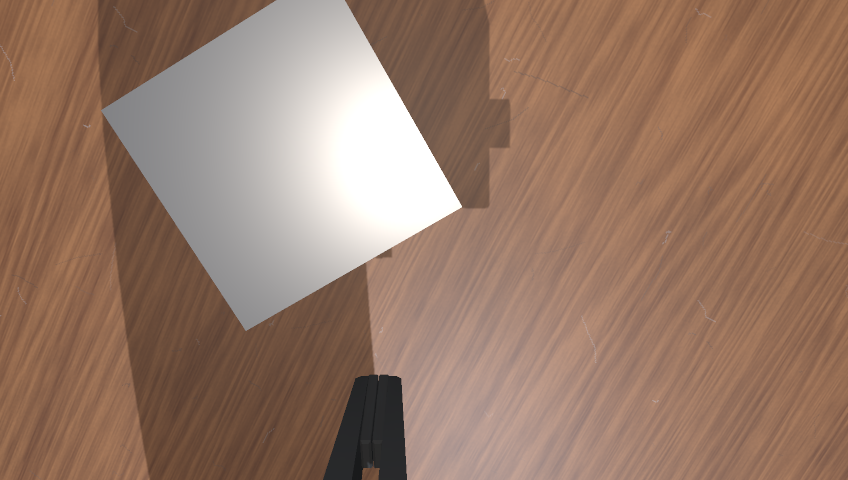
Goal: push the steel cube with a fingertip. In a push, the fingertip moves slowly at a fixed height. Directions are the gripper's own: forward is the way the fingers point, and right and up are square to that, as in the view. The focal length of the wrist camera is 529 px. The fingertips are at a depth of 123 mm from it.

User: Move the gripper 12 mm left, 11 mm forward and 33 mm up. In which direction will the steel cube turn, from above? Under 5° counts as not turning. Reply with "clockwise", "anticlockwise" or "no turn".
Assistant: no turn
